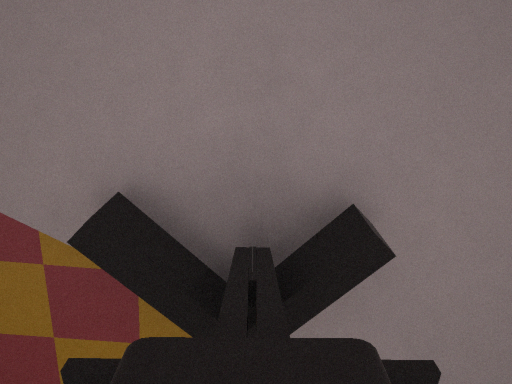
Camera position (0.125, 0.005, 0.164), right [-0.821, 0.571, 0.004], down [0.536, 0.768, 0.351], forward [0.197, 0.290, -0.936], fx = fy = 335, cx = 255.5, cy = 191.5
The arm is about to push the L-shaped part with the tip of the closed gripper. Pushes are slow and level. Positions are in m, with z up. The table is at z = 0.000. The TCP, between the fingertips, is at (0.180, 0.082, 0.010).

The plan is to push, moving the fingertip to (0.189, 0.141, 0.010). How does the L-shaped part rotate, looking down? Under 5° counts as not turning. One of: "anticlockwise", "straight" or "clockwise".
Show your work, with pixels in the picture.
The push goes from (252, 258) to (298, 337).
In the picture, it goes mostly down.
The center of mass is at (235, 280). Projected to the push's height, it's at (236, 273).
The push's line passes right of the center of mass.
Pushing down, right of the center of mass, turns it clockwise.
Answer: clockwise
